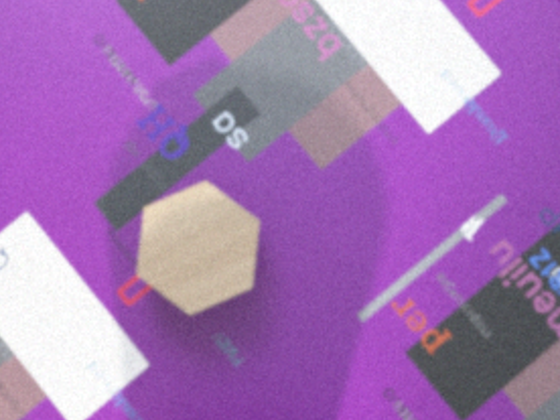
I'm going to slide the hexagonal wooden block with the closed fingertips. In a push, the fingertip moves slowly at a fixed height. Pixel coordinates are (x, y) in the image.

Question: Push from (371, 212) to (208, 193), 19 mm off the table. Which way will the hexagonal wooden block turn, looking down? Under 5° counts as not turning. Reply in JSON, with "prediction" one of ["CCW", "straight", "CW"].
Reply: {"prediction": "CCW"}
